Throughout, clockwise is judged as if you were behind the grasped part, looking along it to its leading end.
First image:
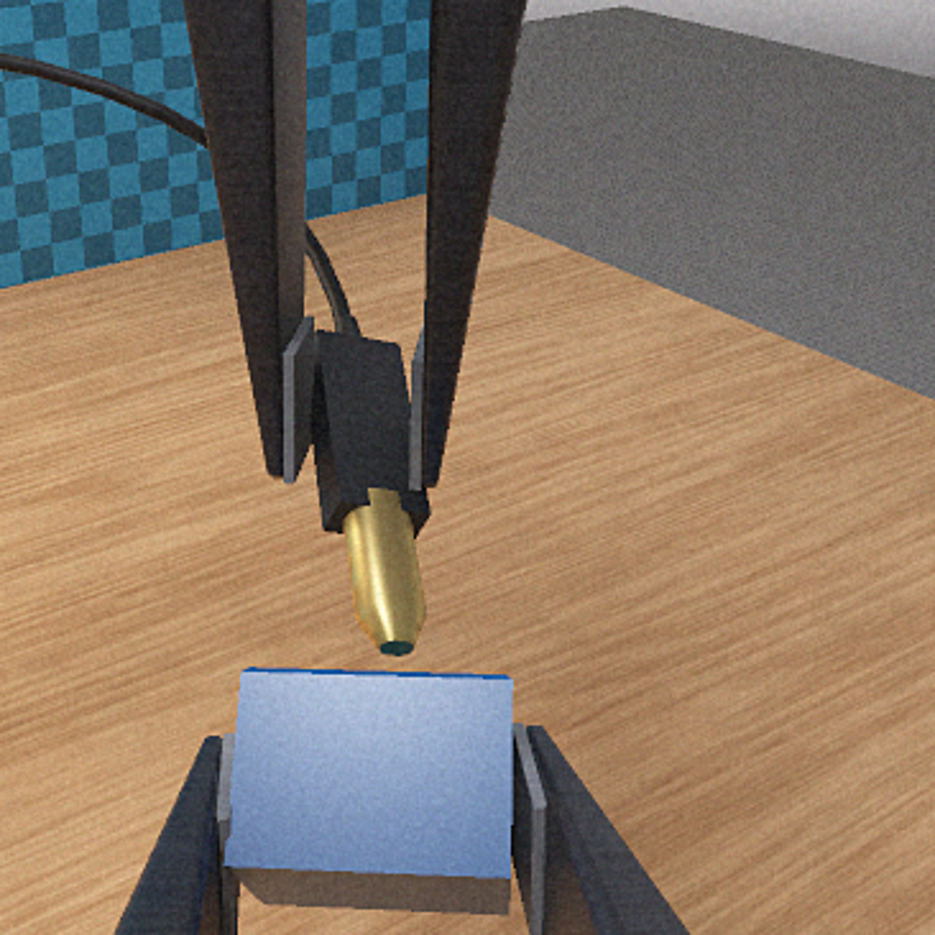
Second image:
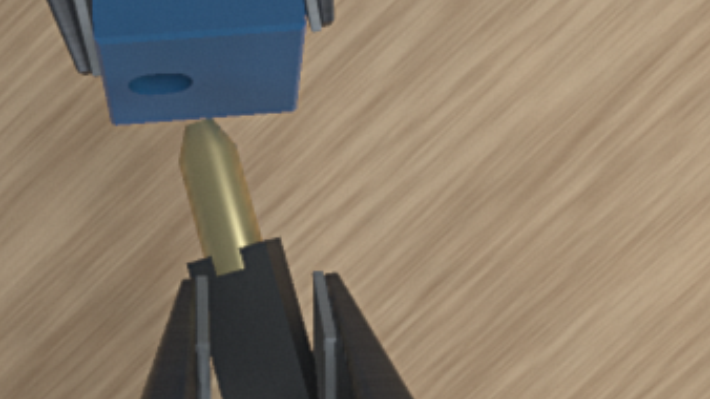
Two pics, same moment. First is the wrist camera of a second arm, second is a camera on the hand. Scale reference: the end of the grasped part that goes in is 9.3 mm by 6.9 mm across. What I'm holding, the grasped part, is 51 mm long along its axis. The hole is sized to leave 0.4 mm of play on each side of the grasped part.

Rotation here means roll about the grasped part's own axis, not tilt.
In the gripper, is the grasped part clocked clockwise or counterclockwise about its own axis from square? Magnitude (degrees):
counterclockwise, 24°
